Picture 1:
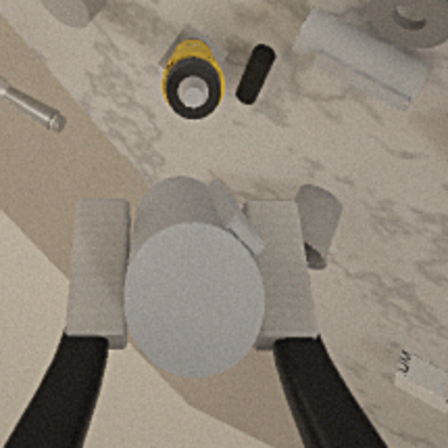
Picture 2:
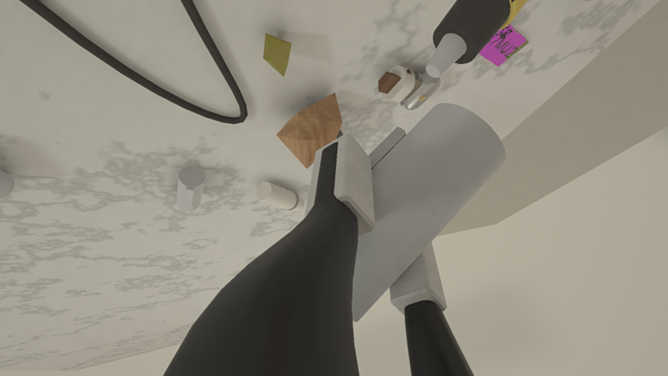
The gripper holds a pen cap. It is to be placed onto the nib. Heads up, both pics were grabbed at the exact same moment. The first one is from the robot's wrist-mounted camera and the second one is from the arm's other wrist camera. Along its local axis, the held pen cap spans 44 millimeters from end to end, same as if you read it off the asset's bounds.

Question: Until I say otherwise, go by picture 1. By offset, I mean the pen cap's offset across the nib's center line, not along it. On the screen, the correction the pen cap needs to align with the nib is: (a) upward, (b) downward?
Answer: (a) upward

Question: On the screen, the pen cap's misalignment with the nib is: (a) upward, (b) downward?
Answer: (b) downward

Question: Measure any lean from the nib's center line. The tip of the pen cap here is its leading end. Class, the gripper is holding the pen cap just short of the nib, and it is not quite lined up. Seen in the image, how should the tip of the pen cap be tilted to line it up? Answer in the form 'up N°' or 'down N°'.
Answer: up 6.3°

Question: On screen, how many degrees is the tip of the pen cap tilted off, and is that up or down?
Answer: 6.3°, down

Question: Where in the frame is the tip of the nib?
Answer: (193, 97)

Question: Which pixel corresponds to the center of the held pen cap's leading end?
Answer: (180, 224)

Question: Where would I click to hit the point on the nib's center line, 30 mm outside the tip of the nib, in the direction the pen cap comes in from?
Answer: (193, 117)

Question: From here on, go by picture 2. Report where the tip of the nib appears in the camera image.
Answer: (432, 71)

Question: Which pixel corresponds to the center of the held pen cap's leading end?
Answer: (466, 135)

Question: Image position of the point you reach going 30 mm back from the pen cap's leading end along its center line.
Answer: (371, 234)

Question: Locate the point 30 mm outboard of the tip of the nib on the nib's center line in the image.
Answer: (370, 150)

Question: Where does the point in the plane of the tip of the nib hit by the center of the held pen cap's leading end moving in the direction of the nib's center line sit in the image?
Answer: (513, 71)

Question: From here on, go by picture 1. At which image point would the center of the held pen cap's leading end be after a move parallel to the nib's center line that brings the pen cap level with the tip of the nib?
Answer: (182, 196)
